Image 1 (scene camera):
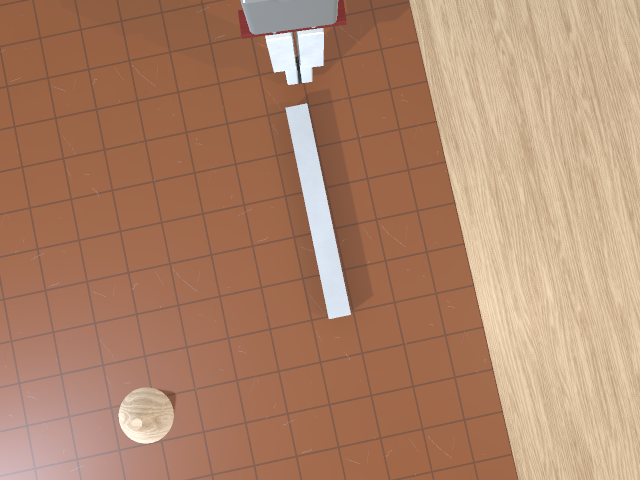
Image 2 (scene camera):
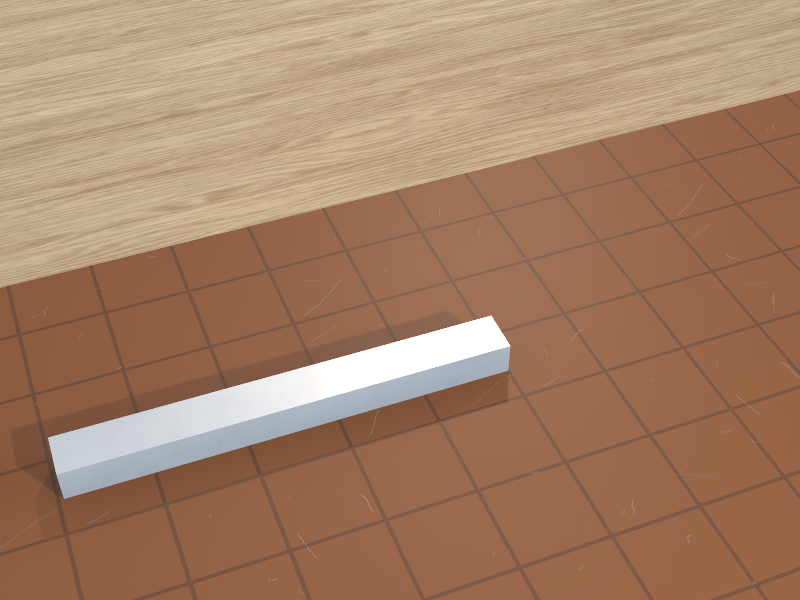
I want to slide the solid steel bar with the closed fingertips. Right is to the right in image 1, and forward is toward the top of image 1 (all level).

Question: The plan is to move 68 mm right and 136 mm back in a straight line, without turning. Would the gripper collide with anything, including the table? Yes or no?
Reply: Yes
